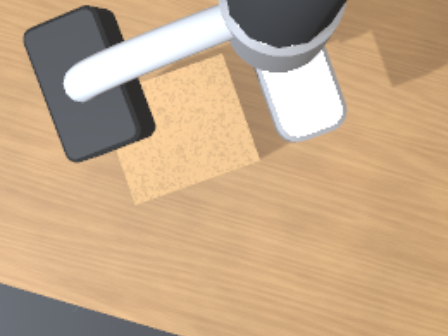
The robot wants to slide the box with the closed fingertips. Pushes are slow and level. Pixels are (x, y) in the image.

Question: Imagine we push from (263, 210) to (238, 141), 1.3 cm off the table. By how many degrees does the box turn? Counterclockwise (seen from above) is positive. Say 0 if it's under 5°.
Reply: 25

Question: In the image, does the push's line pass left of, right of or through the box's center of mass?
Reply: Right of it

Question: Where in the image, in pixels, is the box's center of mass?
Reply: (183, 130)

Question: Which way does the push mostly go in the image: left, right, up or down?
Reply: up
